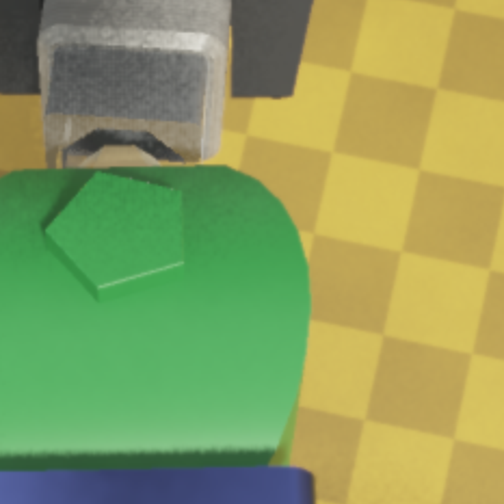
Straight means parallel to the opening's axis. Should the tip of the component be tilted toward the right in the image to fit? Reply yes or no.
yes

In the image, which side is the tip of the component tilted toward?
Left

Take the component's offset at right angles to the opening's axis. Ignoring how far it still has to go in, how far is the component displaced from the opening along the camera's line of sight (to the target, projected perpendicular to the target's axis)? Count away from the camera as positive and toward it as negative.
-5 mm
